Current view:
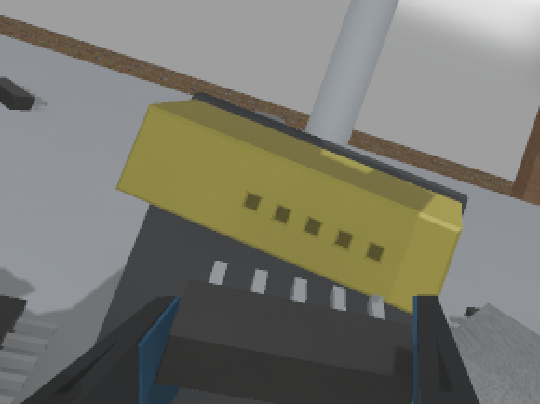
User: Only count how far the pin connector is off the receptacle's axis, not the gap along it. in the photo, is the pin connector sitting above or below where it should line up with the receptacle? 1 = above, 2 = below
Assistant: 2
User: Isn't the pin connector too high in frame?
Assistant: No
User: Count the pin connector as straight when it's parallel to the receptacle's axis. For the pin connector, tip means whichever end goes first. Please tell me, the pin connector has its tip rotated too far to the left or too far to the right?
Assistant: Too far to the left.
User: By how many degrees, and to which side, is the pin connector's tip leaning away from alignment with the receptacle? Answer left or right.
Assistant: 13 degrees, left
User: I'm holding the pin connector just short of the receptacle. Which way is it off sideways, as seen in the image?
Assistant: Right.
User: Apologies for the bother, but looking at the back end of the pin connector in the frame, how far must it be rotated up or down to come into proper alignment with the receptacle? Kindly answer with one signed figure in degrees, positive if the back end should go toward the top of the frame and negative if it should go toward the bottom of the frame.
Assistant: +16°
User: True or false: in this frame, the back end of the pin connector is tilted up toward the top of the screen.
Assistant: False
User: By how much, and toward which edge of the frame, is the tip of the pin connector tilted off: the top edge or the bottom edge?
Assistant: 16° toward the top edge
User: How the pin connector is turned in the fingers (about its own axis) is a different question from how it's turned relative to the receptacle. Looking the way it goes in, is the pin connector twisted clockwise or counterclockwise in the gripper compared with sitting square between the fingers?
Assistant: It's twisted clockwise in the gripper.
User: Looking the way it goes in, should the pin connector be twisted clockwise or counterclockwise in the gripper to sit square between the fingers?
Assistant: It should be twisted counterclockwise in the gripper.
